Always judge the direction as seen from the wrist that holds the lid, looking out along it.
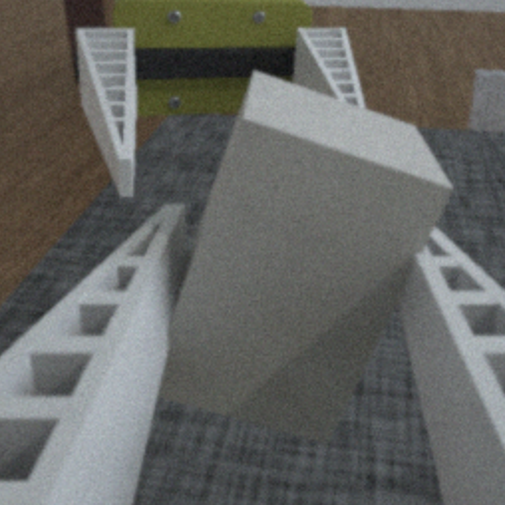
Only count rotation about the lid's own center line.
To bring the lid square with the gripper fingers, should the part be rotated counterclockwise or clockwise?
counterclockwise
